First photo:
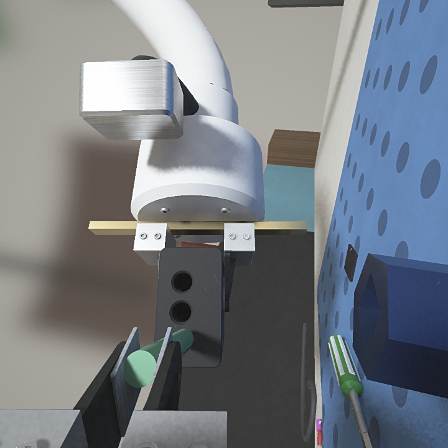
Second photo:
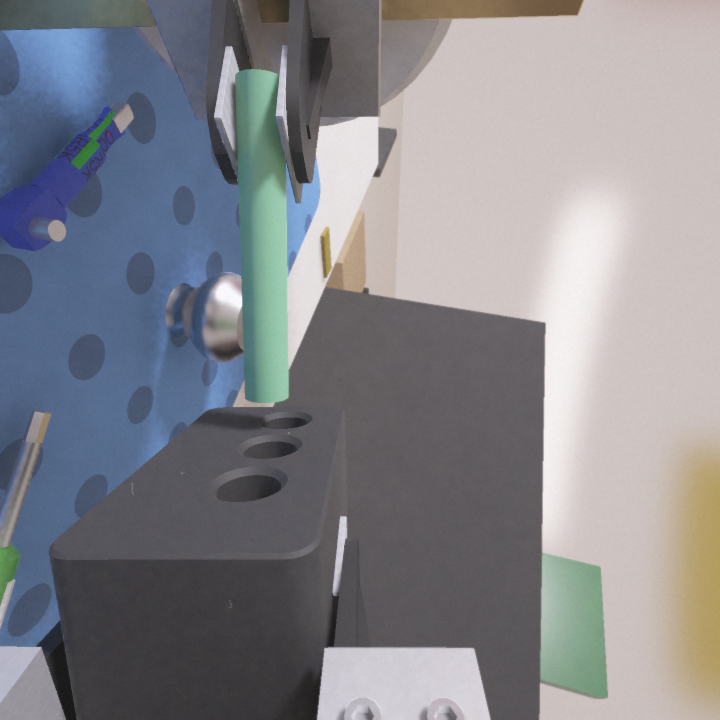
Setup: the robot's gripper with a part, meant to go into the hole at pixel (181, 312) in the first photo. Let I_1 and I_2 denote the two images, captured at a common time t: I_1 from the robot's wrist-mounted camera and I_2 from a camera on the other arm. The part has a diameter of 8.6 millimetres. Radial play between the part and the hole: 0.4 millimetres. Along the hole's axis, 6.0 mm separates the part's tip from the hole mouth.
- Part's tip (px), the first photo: (184, 338)
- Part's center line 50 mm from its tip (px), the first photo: (149, 362)
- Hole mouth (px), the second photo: (270, 445)
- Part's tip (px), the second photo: (266, 396)
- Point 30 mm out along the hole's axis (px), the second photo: (260, 275)
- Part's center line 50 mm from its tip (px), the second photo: (261, 127)
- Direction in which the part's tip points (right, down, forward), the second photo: [-0.02, 0.98, 0.20]
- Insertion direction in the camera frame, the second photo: [0.01, 0.98, 0.20]
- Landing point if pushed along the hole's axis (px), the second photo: (268, 425)
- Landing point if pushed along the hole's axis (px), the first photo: (186, 337)

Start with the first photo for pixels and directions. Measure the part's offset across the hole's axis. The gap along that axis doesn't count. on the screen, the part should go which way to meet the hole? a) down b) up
b

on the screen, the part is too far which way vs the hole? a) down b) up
a

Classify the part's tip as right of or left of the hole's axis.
Right

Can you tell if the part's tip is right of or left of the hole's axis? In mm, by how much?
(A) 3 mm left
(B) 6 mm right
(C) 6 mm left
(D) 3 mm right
D

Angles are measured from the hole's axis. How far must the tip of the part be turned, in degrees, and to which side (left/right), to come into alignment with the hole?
2 degrees, left

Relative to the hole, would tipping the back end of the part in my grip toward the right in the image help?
Yes

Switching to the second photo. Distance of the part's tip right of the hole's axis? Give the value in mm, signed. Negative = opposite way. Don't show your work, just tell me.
0

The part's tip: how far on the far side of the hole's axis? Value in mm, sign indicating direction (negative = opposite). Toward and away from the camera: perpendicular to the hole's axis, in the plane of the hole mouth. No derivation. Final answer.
11

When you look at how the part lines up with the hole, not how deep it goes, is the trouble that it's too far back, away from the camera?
Yes
